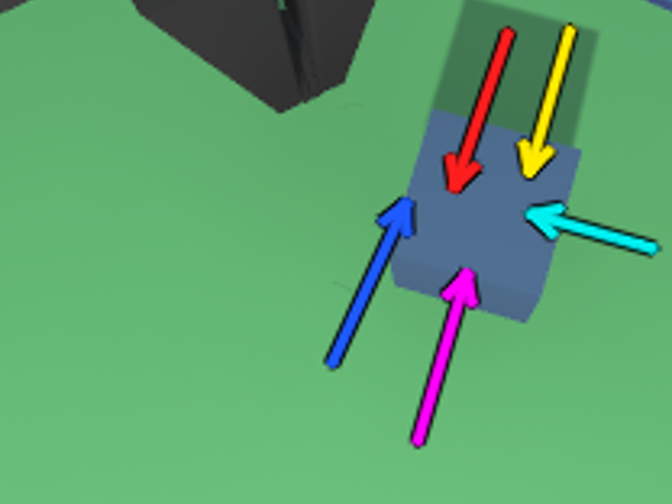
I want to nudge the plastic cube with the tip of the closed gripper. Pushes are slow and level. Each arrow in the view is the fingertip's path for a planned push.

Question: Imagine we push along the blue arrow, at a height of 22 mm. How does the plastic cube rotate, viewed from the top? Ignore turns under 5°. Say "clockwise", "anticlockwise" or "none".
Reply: clockwise
